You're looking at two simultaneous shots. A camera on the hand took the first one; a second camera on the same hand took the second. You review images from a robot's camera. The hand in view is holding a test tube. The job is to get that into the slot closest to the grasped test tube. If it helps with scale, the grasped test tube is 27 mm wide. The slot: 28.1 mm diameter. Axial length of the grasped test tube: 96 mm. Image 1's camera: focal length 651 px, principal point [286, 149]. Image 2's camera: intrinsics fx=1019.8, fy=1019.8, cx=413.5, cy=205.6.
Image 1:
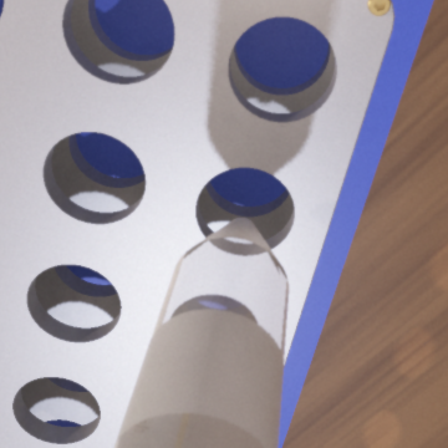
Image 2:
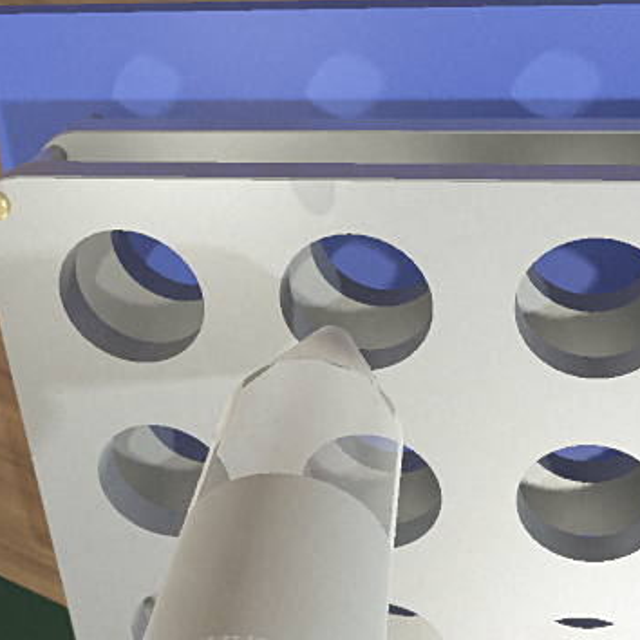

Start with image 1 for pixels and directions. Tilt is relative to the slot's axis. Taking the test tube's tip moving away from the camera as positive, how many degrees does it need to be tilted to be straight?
4.5°
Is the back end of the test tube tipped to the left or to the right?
left
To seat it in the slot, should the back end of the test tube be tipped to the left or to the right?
right
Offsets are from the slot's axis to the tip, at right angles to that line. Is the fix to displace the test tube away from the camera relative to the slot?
Yes
